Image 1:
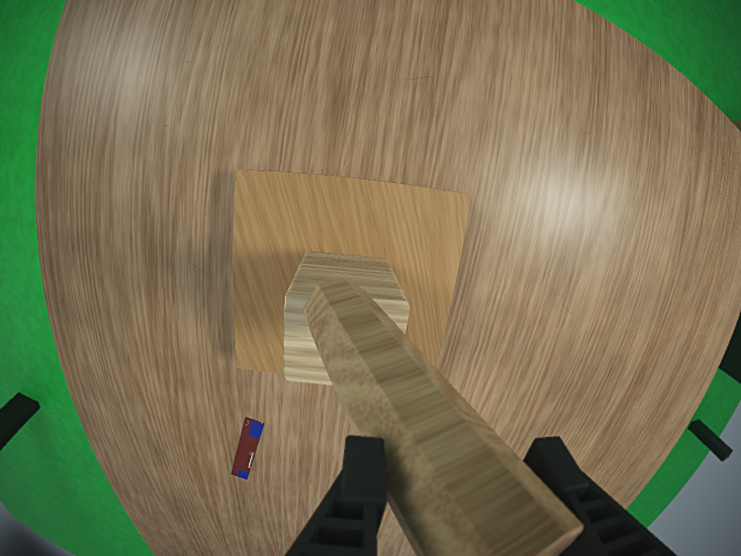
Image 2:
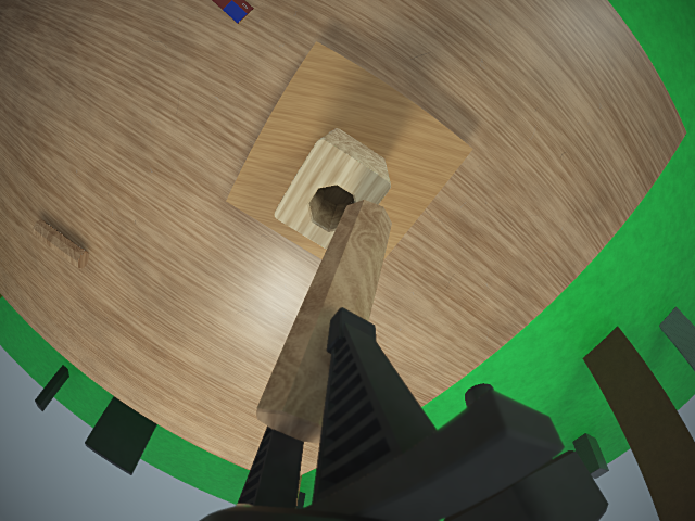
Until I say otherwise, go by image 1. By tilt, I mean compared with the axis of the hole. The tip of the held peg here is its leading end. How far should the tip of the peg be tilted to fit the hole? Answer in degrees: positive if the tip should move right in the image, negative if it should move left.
+16°

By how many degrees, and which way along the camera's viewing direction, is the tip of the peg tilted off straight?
2° toward the camera

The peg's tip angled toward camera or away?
toward

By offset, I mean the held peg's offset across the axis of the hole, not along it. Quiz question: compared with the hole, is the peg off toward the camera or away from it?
Toward it

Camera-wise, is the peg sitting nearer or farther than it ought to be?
nearer

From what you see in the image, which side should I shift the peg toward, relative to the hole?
The right

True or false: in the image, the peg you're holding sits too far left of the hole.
True

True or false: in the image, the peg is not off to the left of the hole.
False
